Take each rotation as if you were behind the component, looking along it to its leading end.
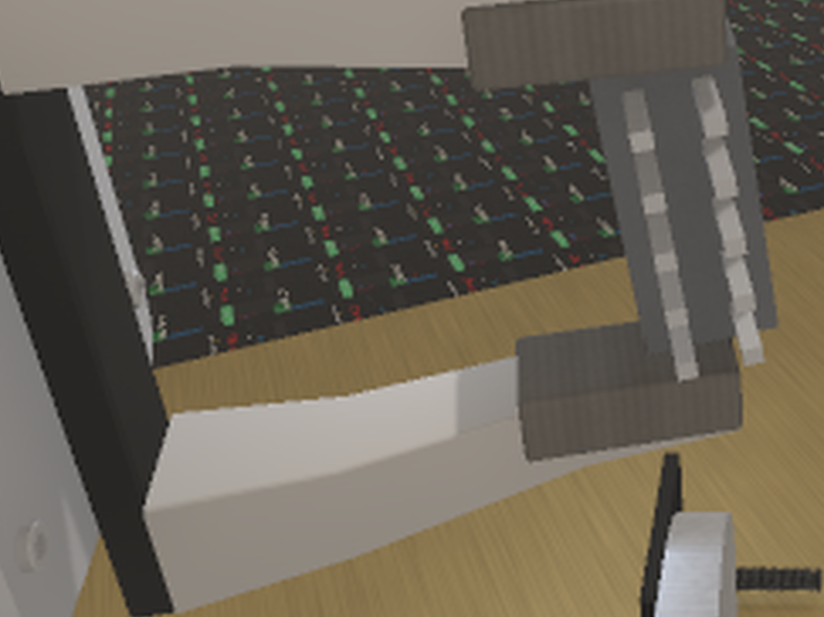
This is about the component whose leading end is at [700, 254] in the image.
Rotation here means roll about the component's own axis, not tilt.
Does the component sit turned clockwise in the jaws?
Yes
